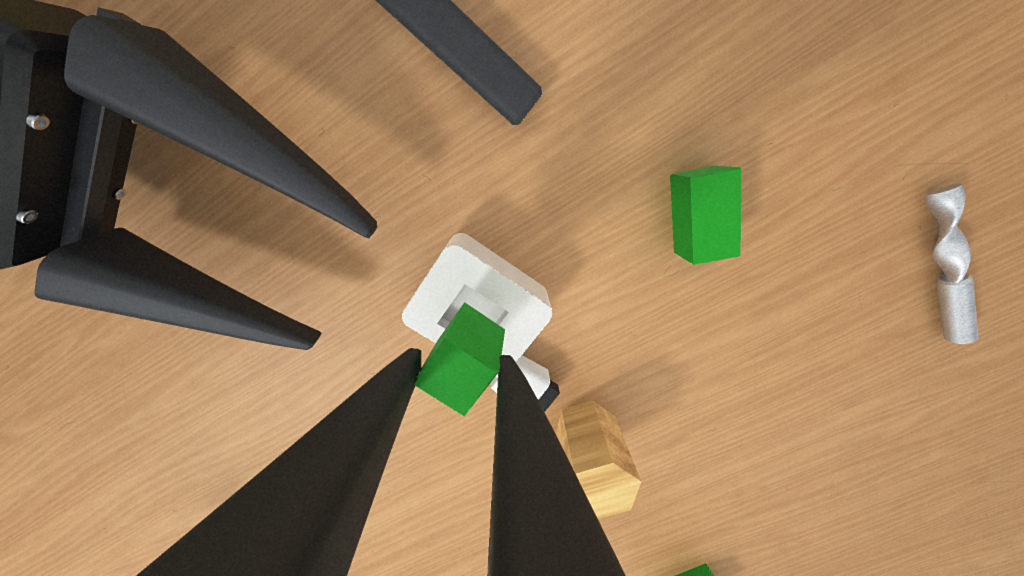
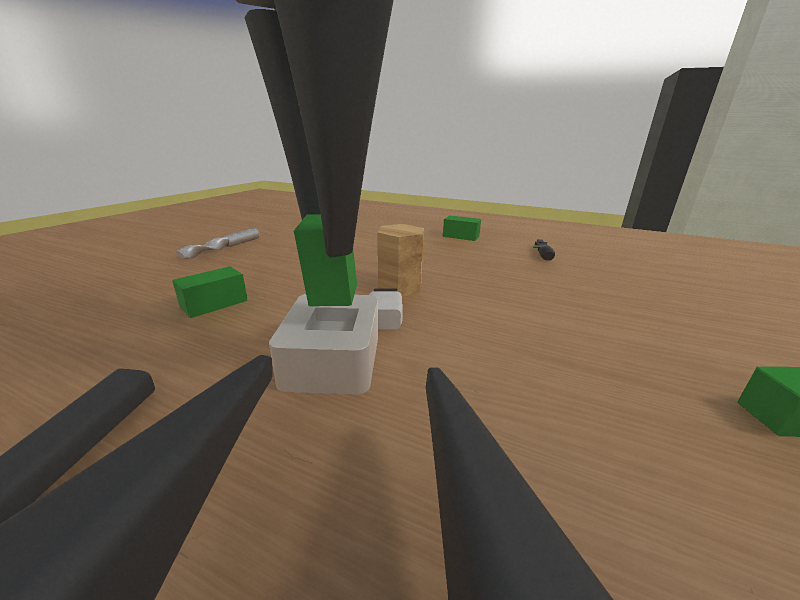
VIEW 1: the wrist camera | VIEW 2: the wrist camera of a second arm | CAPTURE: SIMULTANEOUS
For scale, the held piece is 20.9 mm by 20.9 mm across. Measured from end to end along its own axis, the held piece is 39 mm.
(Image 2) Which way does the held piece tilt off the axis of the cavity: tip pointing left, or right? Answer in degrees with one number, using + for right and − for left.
4
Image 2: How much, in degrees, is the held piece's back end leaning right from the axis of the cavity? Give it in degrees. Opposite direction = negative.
-4
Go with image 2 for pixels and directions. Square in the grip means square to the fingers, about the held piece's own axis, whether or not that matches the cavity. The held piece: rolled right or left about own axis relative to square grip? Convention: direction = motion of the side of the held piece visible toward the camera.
left
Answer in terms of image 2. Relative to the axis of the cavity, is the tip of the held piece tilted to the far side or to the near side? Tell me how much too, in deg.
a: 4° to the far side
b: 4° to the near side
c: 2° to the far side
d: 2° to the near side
a
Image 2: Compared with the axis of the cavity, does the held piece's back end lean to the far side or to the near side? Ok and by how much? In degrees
near side, 4°
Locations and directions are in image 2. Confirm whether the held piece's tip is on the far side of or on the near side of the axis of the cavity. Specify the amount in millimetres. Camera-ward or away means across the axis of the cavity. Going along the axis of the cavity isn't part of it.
far side, 1 mm
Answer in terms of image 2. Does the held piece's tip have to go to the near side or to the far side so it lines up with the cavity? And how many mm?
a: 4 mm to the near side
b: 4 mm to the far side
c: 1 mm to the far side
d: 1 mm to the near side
d
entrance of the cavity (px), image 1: (472, 318)
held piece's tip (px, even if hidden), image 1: (471, 333)
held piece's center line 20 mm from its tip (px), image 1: (464, 353)
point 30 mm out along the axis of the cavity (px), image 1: (465, 351)
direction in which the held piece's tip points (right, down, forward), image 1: [0.04, -0.26, 0.97]
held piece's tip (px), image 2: (334, 295)
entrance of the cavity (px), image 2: (333, 318)
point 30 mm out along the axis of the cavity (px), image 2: (328, 263)
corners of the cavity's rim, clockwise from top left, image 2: (315, 307), (359, 308), (352, 331), (303, 329)
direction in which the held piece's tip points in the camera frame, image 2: [0.04, 0.86, 0.51]
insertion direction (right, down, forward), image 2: [-0.02, 0.90, 0.44]
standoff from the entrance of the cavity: 12 mm
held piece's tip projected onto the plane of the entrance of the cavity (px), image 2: (335, 317)
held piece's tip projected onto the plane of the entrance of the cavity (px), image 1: (474, 321)
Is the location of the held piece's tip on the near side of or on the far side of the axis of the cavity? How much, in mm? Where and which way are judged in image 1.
far side, 2 mm
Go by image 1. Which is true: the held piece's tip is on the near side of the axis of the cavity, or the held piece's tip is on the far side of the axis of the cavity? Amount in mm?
far side, 2 mm
